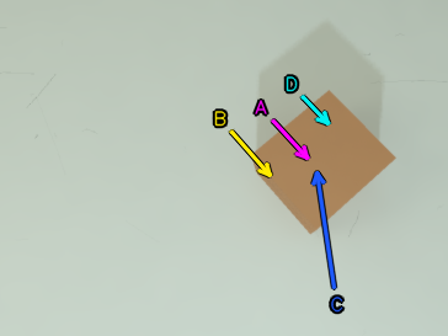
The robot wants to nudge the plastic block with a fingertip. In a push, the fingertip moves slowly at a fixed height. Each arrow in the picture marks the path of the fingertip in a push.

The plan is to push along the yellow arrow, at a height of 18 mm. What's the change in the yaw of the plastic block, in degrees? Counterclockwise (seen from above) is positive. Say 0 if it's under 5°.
19
